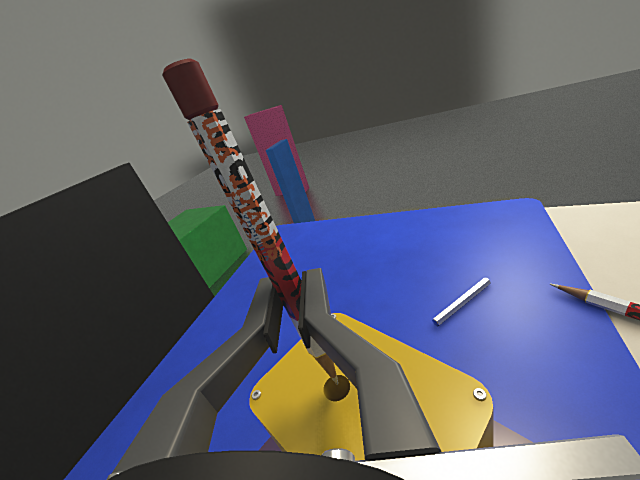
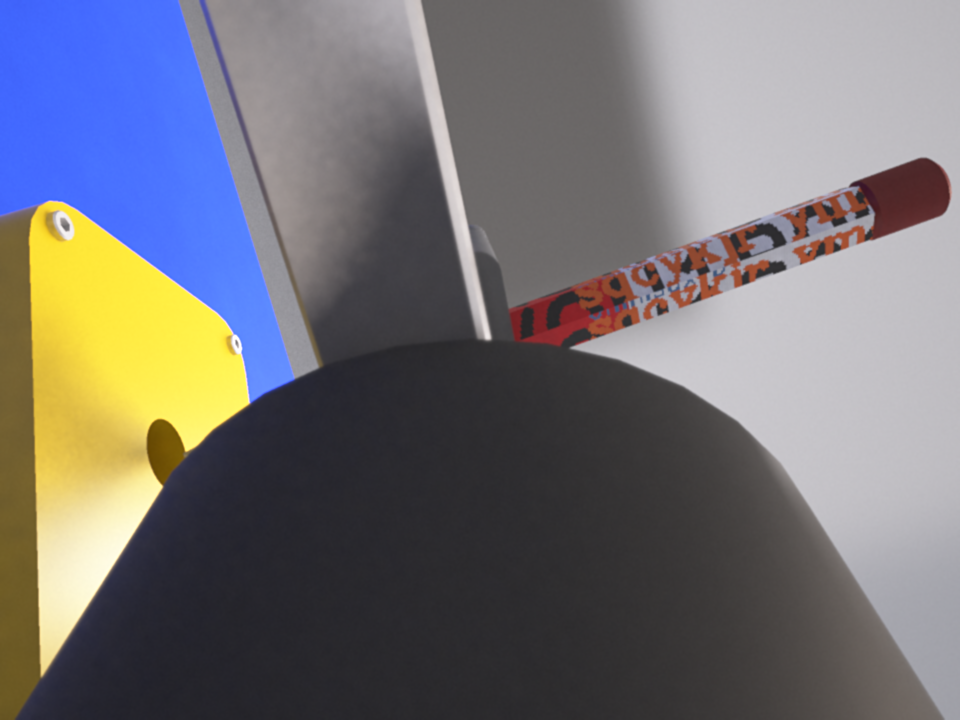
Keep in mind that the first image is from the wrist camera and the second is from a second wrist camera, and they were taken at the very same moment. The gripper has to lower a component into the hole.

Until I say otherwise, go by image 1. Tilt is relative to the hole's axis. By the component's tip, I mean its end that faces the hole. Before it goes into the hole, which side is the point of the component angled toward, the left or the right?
It's angled toward the right.
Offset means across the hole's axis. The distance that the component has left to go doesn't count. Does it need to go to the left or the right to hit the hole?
left
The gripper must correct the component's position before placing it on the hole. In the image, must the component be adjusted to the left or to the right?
To the left
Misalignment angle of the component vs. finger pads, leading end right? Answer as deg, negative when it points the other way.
+8
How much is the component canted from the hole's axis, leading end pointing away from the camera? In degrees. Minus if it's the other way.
-5
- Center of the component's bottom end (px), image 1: (337, 383)
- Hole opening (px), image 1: (336, 387)
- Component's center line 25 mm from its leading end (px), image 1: (317, 342)
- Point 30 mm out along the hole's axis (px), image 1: (316, 342)
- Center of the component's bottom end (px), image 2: (185, 455)
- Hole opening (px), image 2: (167, 454)
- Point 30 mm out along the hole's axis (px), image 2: (346, 408)
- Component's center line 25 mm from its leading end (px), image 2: (330, 402)
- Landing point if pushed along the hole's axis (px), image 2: (171, 459)
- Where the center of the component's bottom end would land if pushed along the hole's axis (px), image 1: (338, 386)
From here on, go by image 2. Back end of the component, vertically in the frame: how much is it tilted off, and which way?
5°, up
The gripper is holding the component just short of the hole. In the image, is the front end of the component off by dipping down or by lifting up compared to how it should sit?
down
